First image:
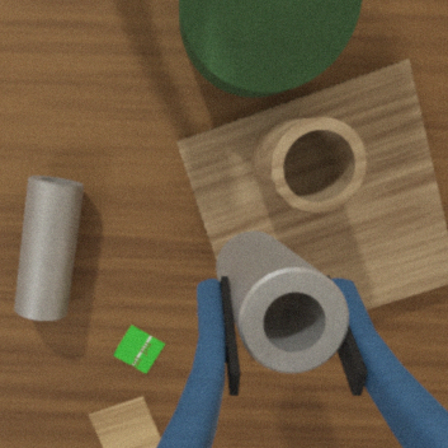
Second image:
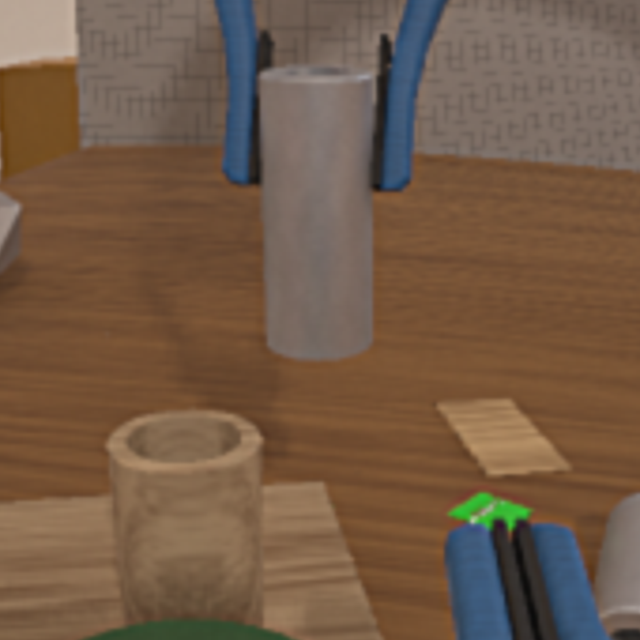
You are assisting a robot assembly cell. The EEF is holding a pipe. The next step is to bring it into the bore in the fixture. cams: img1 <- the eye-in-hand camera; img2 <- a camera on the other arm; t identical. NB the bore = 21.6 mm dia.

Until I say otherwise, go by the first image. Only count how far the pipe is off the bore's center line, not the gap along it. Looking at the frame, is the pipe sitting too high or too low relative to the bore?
Too low
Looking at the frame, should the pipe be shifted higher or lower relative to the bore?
Higher
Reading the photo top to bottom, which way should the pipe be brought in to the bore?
Toward the top
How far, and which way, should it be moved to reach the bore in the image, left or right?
20.4 mm right
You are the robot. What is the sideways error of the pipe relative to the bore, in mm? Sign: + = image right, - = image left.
-20.4 mm
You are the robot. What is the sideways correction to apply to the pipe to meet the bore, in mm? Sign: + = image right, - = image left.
+20.4 mm
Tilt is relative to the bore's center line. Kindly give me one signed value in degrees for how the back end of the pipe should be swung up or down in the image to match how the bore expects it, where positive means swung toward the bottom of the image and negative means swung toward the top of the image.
+4°
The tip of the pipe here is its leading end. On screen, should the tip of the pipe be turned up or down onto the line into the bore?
up
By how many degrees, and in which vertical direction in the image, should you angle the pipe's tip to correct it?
4° up
